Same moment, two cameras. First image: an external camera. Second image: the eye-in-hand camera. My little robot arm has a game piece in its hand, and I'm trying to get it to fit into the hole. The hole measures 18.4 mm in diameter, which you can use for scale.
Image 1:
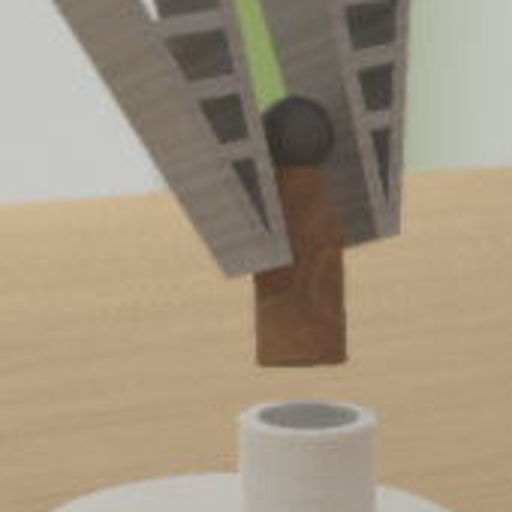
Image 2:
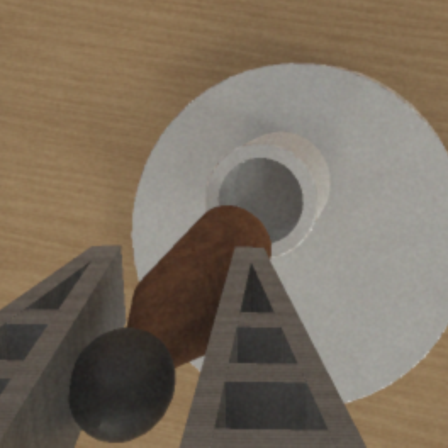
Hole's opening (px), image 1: (307, 415)
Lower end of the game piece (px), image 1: (301, 364)
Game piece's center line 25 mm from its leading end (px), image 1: (297, 230)
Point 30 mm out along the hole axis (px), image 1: (307, 251)
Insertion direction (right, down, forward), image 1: [0.02, 0.98, 0.20]
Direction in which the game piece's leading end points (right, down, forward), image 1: [0.02, 1.00, -0.08]
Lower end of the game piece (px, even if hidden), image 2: (233, 242)
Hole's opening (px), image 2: (260, 201)
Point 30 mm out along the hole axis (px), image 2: (225, 234)
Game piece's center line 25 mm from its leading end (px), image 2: (177, 313)
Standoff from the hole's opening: 7.6 mm
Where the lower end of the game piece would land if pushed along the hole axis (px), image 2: (241, 233)
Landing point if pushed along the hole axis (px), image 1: (301, 404)
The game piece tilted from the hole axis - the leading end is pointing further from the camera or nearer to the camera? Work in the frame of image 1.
Nearer
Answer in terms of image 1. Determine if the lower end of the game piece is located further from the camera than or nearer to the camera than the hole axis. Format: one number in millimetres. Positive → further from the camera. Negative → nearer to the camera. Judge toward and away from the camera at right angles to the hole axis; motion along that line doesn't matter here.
8.0
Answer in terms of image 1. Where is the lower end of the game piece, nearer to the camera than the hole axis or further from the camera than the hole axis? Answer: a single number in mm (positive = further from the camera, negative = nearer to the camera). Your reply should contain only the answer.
8.0
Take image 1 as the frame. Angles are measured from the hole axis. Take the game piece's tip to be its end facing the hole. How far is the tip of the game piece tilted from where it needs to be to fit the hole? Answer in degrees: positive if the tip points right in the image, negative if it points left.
+2°
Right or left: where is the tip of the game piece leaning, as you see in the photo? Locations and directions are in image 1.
right
